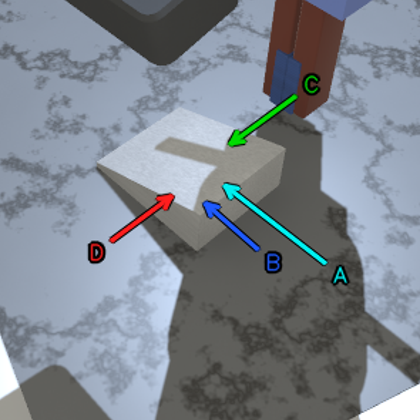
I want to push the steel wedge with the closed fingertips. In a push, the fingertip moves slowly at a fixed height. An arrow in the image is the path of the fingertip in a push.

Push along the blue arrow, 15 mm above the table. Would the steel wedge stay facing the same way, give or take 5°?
No.
